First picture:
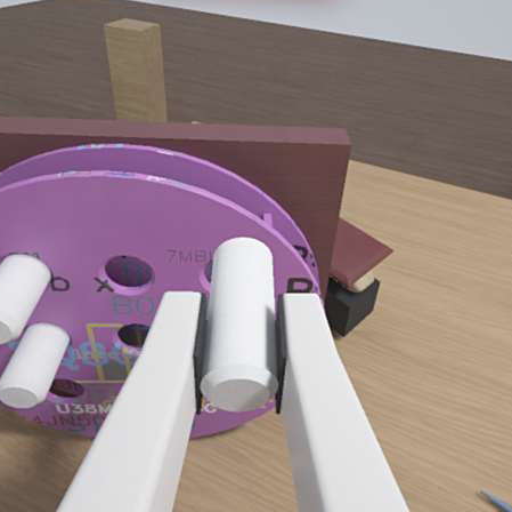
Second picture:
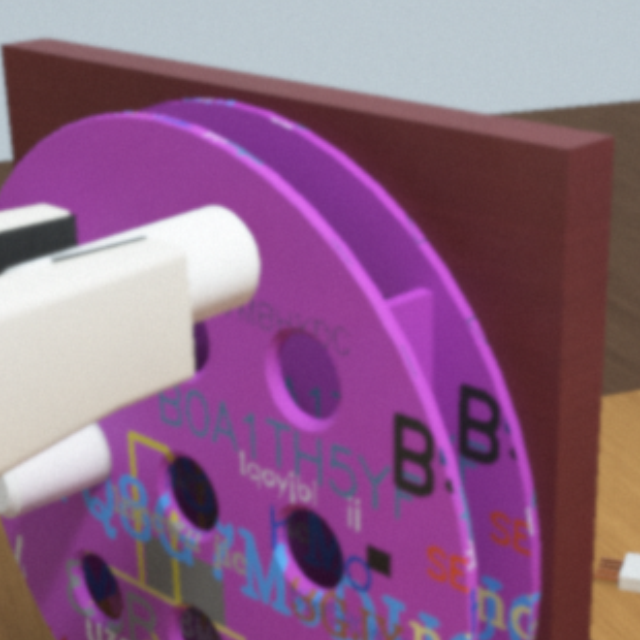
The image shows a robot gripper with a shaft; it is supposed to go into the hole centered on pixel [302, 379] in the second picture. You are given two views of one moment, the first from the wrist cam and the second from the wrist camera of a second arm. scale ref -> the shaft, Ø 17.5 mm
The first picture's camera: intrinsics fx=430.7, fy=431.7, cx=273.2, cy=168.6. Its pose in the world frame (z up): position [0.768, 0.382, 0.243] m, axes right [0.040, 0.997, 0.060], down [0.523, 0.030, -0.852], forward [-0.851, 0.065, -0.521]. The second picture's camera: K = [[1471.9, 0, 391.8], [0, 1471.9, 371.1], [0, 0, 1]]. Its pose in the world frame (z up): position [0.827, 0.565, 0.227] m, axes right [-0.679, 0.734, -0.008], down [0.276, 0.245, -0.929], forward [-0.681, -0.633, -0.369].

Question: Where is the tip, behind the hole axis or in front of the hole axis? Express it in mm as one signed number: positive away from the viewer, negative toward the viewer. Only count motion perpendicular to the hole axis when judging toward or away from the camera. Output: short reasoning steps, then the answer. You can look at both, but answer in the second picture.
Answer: The second picture: tip at (232, 254), hole at (302, 379)
The first picture: tip at (242, 254), hole at (226, 277)
Let g be the gap along the axis, d the offset away from the second picture's camera, and s the offset downward in the second picture
s ≈ -25.4 mm
In the second picture it looks 3.4 mm out along the axis: 0.77 g + 0.64 d + 0.04 s = 3.4
In the first picture it looks 4.4 mm across the axis (right is positive): -0.88 d + 0.47 s = 4.4
Solving: g = 21.2 mm, d = -18.6 mm
Answer: -18.6
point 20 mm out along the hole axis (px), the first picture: (223, 320)
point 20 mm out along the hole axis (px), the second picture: (222, 410)
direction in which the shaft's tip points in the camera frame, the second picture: [0.68, -0.31, 0.67]
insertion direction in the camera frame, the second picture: [0.68, -0.28, 0.68]
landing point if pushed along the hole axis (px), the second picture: (319, 228)
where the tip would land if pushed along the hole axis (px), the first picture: (244, 212)
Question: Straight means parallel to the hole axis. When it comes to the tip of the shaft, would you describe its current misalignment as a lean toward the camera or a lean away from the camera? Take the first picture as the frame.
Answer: Toward
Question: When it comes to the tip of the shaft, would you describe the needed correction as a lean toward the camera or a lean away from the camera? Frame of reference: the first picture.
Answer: Away
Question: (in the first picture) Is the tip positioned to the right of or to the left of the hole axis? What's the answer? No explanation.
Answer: right
